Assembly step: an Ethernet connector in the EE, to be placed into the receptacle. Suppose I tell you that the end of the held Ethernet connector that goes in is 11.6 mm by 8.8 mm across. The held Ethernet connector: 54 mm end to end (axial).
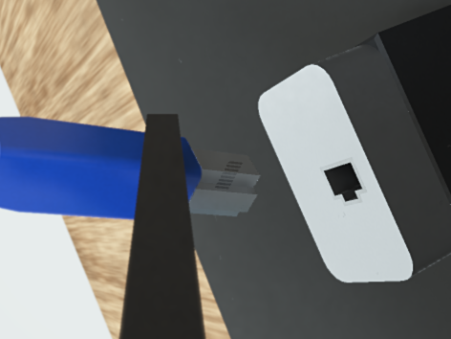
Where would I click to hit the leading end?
[243, 186]

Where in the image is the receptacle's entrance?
[342, 179]

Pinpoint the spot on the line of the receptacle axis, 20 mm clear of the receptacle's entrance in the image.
[281, 208]

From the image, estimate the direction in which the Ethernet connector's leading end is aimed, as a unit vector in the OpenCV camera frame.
[0.89, 0.09, 0.45]

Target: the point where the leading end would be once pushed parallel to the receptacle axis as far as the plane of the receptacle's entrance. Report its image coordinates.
[371, 128]

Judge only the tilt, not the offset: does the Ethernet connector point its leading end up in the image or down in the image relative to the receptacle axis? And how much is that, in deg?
down, 24.3°

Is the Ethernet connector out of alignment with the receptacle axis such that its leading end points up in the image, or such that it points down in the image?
down

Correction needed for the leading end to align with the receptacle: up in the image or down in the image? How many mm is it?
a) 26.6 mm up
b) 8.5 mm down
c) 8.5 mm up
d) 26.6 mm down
b

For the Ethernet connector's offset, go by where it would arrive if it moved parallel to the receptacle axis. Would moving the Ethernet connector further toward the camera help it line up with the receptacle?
No

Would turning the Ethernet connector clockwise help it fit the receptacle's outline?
Yes.

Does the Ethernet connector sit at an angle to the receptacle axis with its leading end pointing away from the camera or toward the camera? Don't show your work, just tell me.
away

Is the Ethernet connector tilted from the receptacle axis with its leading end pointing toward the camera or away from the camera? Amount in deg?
away, 11.6°

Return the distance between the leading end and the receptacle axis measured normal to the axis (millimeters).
20.9 mm
